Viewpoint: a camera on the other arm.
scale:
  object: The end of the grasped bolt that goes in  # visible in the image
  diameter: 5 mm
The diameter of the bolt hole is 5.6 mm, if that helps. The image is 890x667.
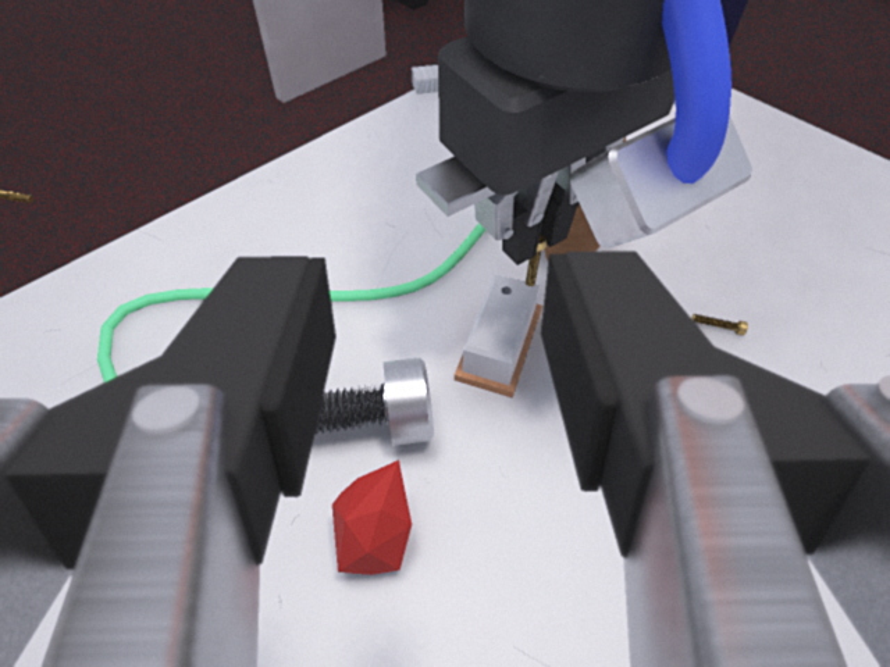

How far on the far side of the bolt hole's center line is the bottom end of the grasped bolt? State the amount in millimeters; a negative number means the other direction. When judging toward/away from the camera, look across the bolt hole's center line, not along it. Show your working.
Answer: Lower end at [530, 283], bolt hole at [506, 290]
Gap along the axis ≈ 13.7 mm
Pushed straight in, it lands at [526, 301]
Its miss has a component of 7.8 px to the near side
Scale that way ≈ 1.52 px/mm
Offset = 7.8 / 1.52 = 5.1 mm
=> -5.1
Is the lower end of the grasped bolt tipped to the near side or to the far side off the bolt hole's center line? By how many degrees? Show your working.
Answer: Lower end at [530, 283]
10 mm back along its center line: [532, 267]
If it were straight, that would be at [532, 269]
The difference has a component of 1.5 px to the far side
At about 1.57 px/mm, that's 1.5 / 1.57 = 1.0 mm
Its rear end leans asin(1.0 / 10) = 6° that way, so its lower end points to the near side
=> 6° to the near side
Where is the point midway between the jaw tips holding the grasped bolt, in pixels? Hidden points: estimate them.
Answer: [534, 243]
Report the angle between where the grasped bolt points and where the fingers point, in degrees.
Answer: 8
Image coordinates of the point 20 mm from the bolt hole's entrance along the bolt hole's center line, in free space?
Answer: [510, 263]
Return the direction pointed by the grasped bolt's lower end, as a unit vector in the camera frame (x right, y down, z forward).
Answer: [-0.03, 0.67, 0.74]
